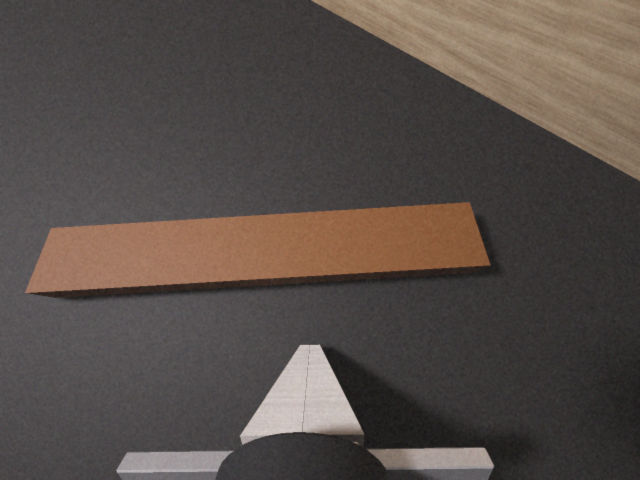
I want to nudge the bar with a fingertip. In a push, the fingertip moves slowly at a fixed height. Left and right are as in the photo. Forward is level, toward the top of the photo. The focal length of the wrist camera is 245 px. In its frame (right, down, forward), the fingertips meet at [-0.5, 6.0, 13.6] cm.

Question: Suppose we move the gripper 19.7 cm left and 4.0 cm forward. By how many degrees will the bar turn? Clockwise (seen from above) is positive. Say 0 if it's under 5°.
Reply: 0
